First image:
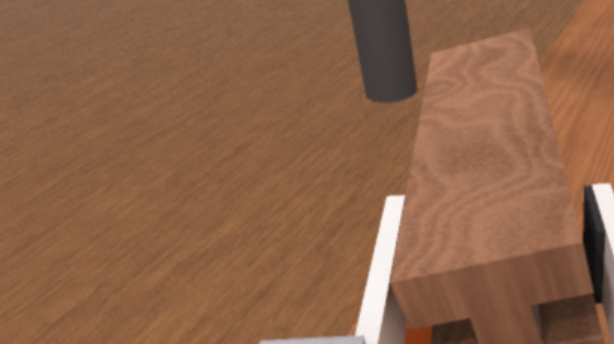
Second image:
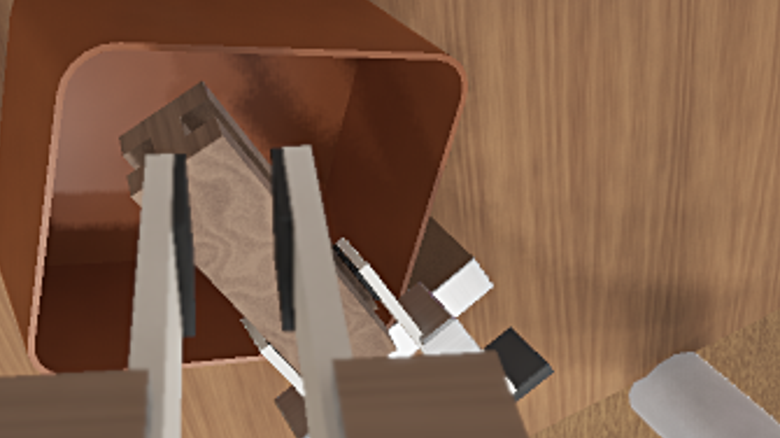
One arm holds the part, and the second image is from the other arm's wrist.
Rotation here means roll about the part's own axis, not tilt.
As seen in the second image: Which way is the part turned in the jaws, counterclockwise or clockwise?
Clockwise

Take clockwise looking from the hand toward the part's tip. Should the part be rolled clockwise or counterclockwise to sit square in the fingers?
Clockwise

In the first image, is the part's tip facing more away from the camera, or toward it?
Away

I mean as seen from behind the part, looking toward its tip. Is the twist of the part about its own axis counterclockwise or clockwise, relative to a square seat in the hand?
Counterclockwise

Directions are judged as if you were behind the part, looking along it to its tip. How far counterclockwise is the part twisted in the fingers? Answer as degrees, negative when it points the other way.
11
